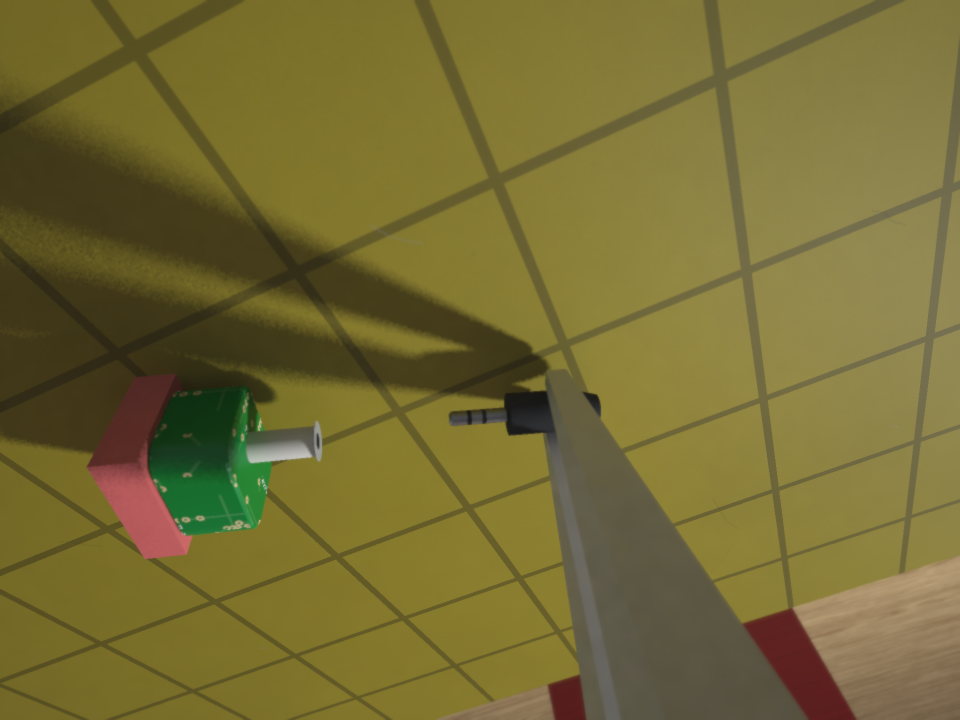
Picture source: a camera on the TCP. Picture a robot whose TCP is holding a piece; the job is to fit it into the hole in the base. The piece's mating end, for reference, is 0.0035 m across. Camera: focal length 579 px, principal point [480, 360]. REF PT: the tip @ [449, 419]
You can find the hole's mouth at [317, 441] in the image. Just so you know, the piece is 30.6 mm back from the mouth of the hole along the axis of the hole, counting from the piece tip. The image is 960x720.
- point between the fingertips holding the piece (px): [552, 394]
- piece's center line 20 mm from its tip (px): [532, 412]
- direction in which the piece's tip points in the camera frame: [-0.99, 0.07, -0.12]
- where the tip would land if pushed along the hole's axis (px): [316, 431]
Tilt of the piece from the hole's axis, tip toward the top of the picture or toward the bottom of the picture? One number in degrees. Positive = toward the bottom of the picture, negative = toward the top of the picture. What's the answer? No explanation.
-1
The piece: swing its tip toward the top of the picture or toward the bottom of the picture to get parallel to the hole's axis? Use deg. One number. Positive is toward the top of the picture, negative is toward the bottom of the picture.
-1
